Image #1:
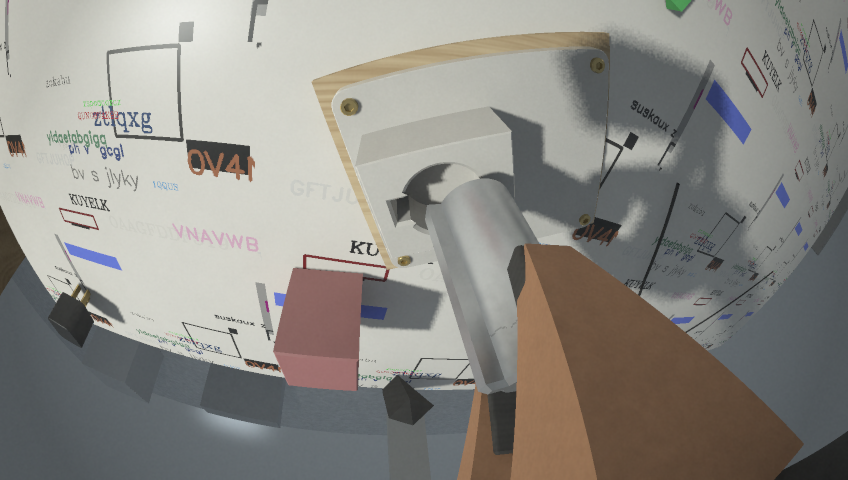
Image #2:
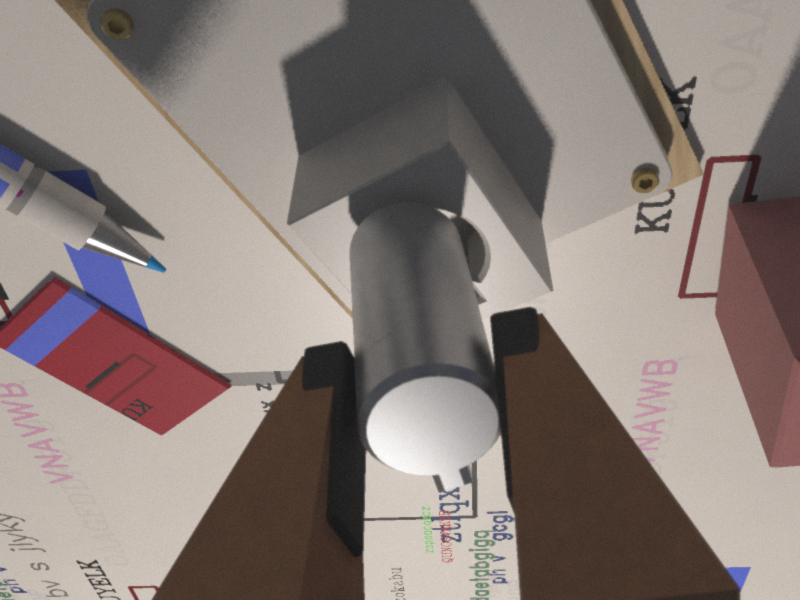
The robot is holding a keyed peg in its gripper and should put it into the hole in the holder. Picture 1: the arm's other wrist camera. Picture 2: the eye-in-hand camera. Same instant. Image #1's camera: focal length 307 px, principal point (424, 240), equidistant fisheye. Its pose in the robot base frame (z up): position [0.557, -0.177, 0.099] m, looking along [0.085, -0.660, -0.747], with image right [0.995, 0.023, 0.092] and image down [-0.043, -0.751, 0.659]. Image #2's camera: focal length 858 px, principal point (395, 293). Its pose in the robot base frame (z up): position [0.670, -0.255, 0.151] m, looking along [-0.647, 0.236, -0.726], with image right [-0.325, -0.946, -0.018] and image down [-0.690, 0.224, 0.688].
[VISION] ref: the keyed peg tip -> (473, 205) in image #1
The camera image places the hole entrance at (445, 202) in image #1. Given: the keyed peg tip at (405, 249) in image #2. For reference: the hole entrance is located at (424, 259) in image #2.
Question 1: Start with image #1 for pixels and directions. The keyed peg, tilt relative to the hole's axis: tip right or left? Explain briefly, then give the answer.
Tip at (473, 205)
20 mm back along its center line: (501, 265)
If it were straight, that would be at (492, 259)
The difference has a component of 7.0 px right
At about 4.52 px/mm, that's 7.0 / 4.52 = 1.5 mm
Its rear end leans asin(1.5 / 20) = 4° that way, so its tip points left
So: left
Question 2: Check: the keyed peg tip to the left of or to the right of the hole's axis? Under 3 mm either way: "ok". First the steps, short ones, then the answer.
Tip at (473, 205), hole at (445, 202)
Gap along the axis ≈ 4.0 mm
Pushed straight in, it lands at (470, 197)
Its miss has a component of 25.0 px right
Scale that way ≈ 3.66 px/mm
Offset = 25.0 / 3.66 = 6.8 mm
So: right
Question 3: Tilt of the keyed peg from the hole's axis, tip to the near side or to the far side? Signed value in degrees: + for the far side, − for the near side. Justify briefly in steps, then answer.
If it were straight, the keyed peg would be seen about 38° from end-on
It's seen about 48° from end-on
Its rear end leans 48 - 38 = 10° to the far side, so its tip points to the near side
So: -10
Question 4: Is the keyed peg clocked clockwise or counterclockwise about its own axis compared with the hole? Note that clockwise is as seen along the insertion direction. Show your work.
Across its tip, its midline runs from (435, 208) to (507, 203)
Matched to the hole, that would run from (435, 216) to (509, 195)
So it's rolled about 16° clockwise
So: clockwise
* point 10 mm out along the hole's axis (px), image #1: (451, 224)
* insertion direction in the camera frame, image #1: [-0.09, -0.66, 0.75]
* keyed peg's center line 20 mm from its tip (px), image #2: (415, 314)
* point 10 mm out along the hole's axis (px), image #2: (424, 297)
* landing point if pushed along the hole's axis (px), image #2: (405, 234)
